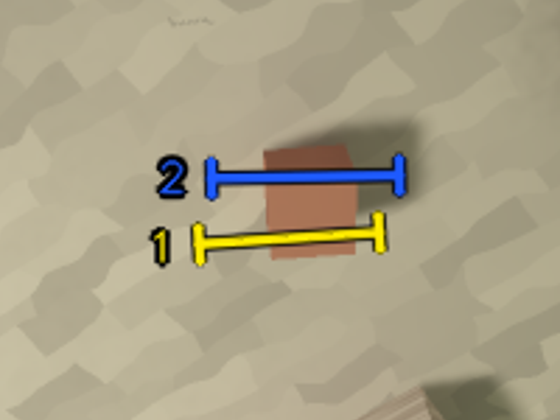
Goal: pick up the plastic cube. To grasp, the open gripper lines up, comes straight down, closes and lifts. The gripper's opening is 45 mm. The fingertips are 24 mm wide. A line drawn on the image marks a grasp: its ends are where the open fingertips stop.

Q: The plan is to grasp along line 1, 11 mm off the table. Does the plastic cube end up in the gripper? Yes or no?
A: Yes
